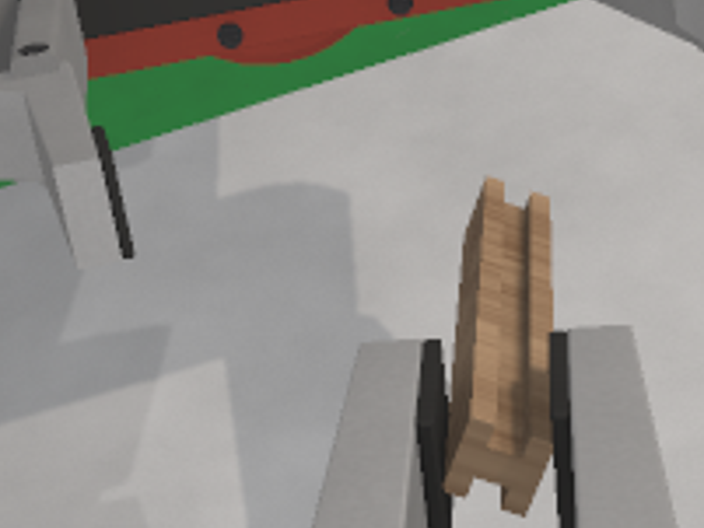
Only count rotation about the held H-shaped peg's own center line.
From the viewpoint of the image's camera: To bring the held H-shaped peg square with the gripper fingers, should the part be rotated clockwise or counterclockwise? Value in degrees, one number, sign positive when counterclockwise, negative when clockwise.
24

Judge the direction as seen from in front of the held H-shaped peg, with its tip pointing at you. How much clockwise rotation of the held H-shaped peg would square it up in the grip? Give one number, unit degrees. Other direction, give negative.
24

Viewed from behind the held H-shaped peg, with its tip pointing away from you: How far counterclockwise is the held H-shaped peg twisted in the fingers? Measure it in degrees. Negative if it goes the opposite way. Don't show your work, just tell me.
-24

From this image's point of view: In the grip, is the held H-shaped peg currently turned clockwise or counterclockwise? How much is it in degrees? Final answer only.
clockwise, 24°
